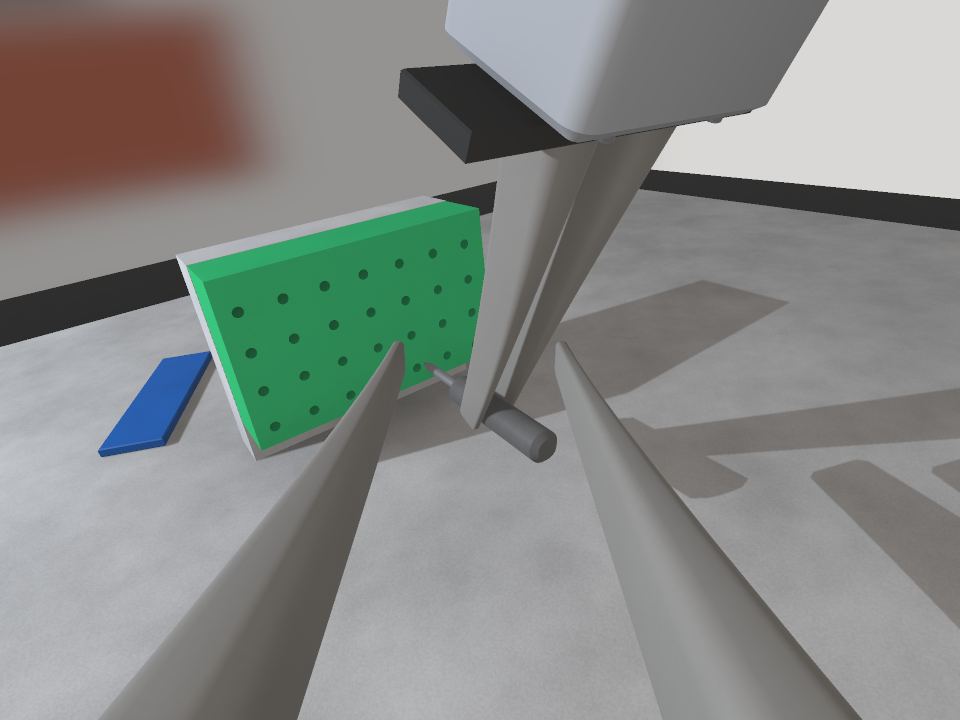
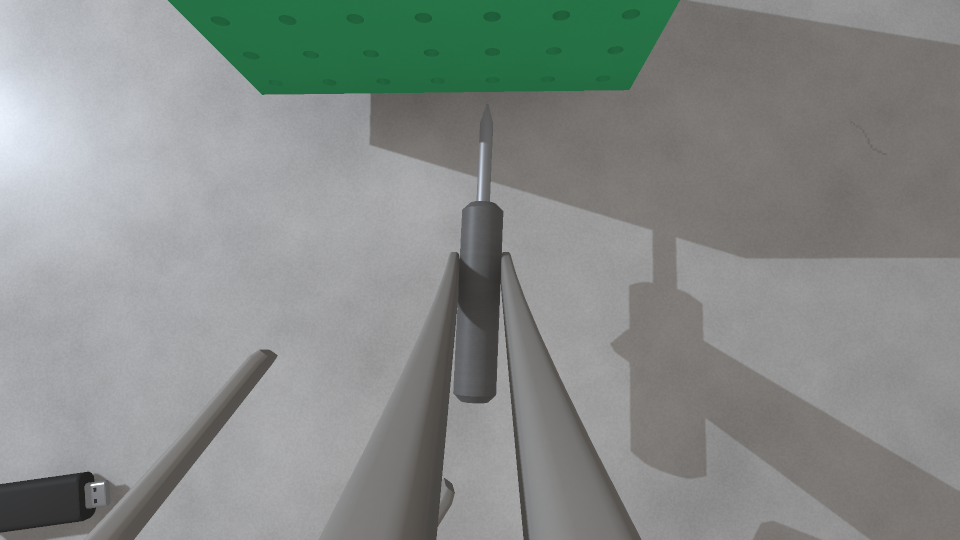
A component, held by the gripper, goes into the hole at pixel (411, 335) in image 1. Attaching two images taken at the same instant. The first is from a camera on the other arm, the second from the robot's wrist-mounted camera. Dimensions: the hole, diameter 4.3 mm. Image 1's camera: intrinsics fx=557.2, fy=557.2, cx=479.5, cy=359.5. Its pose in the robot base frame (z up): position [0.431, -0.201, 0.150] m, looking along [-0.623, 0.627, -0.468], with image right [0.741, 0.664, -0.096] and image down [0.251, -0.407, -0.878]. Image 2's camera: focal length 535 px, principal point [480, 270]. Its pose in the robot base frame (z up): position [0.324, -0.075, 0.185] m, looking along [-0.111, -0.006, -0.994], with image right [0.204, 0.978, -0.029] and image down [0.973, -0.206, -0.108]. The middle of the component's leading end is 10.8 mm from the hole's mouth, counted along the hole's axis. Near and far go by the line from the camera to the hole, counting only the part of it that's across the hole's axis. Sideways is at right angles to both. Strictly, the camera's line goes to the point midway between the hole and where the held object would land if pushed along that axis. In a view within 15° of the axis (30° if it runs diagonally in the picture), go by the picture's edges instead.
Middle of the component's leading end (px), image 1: [424, 362]
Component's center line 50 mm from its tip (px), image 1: [488, 407]
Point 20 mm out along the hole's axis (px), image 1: [435, 349]
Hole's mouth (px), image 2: [492, 52]
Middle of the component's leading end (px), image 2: [487, 104]
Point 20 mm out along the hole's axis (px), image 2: [492, 122]
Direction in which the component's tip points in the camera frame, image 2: [0.04, -0.99, 0.12]
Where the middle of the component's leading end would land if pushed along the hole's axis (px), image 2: [487, 68]
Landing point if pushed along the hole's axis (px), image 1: [411, 354]
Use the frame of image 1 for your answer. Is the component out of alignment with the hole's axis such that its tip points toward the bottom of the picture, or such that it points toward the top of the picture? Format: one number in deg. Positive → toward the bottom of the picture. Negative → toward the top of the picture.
-1
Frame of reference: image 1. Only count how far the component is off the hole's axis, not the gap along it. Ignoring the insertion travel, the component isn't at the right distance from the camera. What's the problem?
It's too far from the camera.
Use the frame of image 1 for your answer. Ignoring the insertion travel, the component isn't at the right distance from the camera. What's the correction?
Bring it closer to the camera.
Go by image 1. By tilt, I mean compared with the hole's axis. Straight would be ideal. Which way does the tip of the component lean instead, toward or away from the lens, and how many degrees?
Away from the lens, 2°
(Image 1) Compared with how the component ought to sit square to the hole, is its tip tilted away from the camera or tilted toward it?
Away from the camera
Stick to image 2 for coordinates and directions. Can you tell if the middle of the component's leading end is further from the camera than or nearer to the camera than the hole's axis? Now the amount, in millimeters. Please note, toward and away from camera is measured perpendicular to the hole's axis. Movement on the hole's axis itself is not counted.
Further, 9.4 mm
